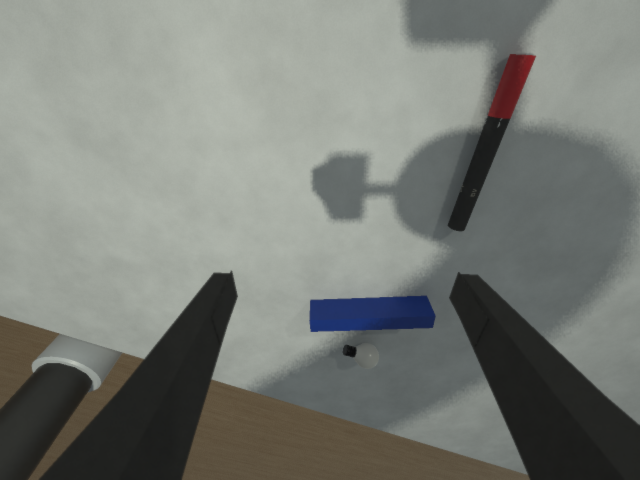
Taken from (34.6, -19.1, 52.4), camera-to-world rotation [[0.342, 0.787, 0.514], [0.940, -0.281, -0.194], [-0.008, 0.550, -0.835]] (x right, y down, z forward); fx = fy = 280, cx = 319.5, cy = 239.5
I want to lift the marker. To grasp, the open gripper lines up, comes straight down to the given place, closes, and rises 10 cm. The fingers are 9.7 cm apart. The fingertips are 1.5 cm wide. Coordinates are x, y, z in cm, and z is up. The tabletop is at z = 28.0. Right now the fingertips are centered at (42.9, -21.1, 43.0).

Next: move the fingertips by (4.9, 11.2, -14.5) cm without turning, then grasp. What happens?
It's held firmly, and lifts cleanly.

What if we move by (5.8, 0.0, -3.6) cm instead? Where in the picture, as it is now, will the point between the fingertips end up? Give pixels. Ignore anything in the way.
(366, 309)

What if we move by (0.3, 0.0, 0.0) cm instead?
(346, 289)
